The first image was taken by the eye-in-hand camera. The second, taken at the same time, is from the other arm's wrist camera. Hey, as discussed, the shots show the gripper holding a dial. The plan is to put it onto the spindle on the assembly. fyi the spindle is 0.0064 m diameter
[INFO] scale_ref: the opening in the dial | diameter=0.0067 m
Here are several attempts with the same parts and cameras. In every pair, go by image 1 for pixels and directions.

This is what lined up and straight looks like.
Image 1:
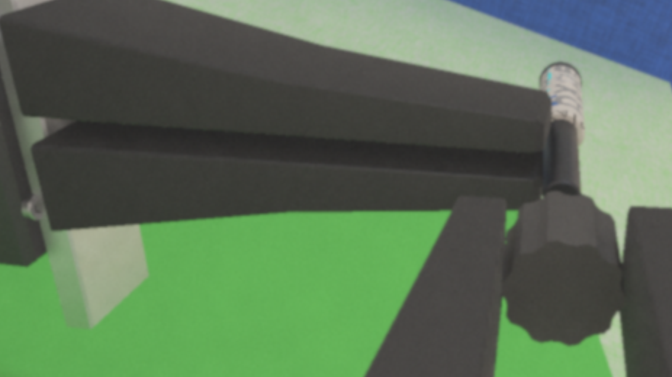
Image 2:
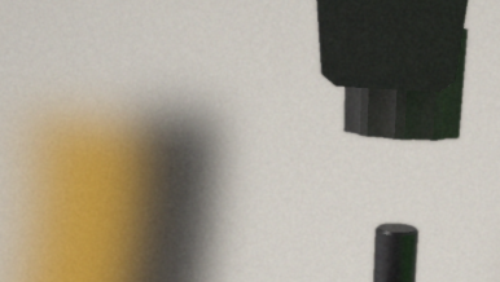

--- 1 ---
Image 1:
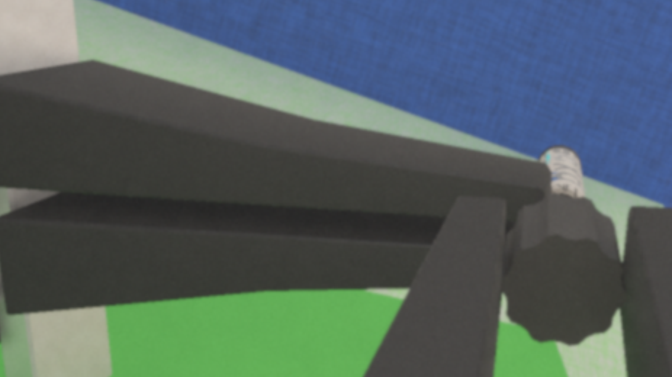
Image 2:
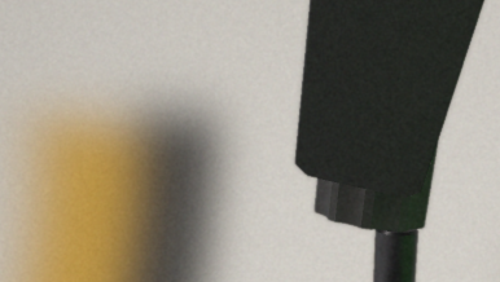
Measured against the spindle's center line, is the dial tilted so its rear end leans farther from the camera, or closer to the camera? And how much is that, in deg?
5° farther
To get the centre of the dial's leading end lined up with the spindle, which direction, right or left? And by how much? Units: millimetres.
0.2 mm right
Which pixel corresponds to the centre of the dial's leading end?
(562, 245)
